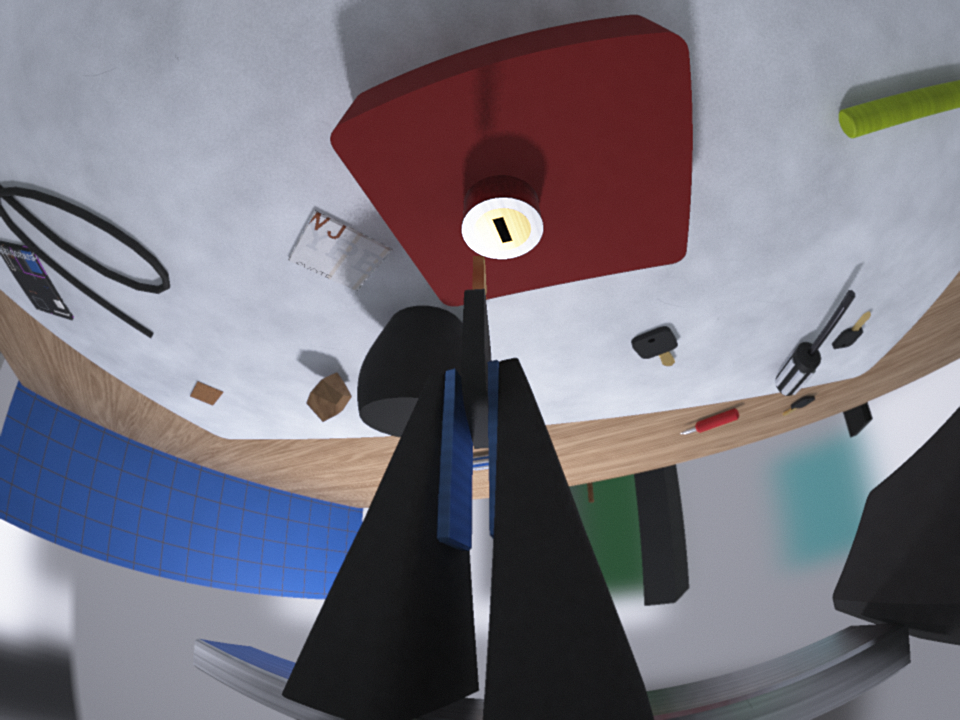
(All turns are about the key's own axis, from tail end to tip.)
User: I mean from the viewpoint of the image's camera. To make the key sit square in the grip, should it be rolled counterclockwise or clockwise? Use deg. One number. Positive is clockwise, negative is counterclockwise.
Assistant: -15
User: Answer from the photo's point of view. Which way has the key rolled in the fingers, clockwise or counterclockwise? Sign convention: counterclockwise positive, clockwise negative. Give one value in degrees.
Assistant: -15
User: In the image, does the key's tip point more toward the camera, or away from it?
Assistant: Away
